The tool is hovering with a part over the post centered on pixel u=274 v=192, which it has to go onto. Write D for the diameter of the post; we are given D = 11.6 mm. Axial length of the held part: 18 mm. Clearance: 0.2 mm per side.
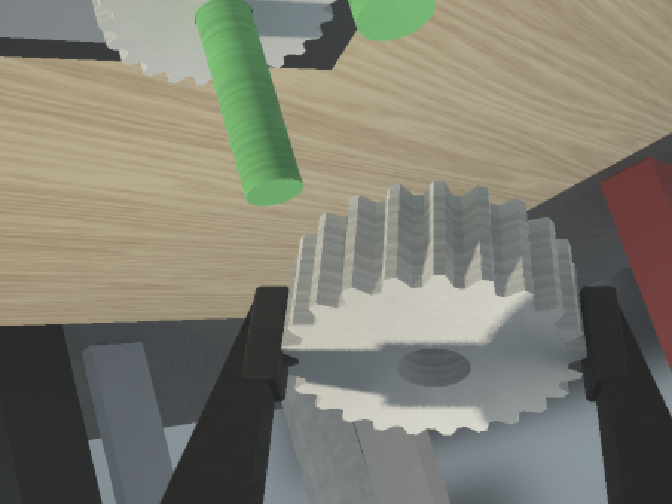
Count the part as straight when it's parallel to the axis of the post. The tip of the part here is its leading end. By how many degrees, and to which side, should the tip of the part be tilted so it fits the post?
16.5° to the left

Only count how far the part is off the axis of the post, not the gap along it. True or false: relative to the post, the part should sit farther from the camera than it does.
True

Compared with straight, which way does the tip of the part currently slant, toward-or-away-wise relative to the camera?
Away from the camera

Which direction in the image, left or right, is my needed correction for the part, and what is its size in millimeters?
Left, 23.3 mm

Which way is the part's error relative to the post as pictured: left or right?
Right

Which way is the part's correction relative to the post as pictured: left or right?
Left
